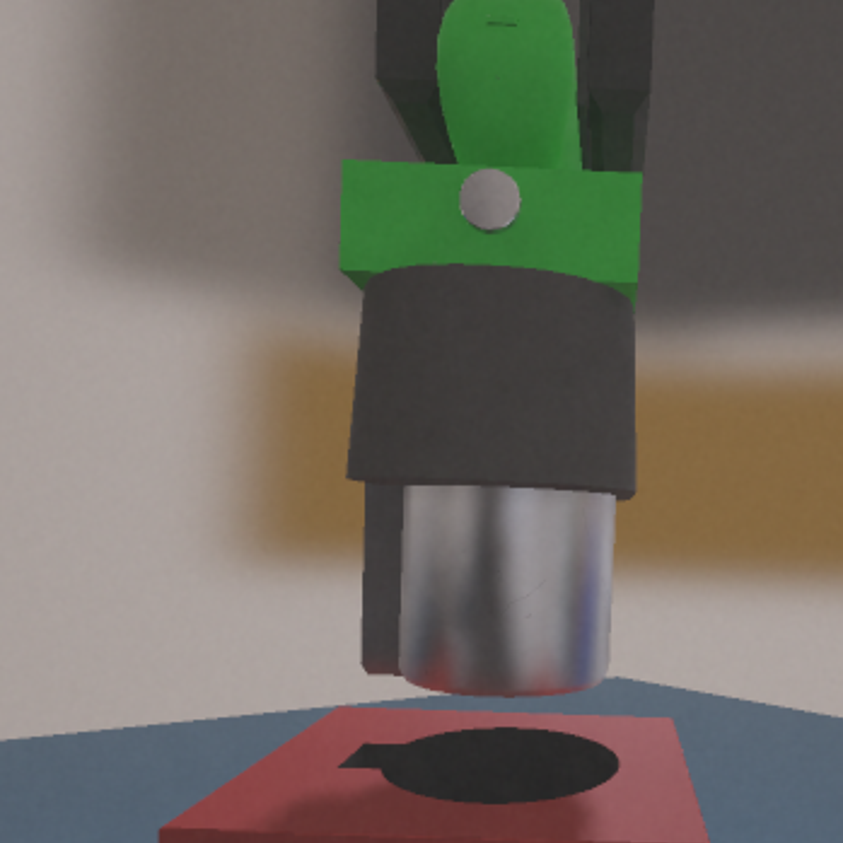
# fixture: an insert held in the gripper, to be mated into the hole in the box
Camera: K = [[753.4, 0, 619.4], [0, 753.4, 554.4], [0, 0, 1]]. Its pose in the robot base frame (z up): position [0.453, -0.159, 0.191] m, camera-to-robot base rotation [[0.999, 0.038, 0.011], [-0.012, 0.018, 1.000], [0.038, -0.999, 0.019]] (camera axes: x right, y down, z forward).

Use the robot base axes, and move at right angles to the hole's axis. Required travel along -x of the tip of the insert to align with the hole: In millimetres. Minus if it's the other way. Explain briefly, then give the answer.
Move right ≈ 0.0 mm, along [0.99, 0.13, 0.01]
Move to the far side ≈ -2.8 mm, along [-0.13, 0.99, 0.06]
x: 0.0 × 0.99 + -2.8 × -0.13 = 0.4 mm
Answer: -0.4
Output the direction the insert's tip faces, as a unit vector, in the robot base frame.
[0.00, 0.06, -1.00]
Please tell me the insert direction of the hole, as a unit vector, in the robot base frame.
[0.00, 0.06, -1.00]
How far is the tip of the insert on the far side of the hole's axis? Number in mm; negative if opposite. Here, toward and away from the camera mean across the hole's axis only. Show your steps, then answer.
Tip at (505, 674), hole at (502, 759)
Gap along the axis ≈ 11.0 mm
Pushed straight in, it lands at (503, 753)
Its miss has a component of 6.5 px to the far side
Scale that way ≈ 2.31 px/mm
Offset = 6.5 / 2.31 = 2.8 mm
Answer: 2.8
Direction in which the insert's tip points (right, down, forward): [-0.04, 1.00, 0.04]
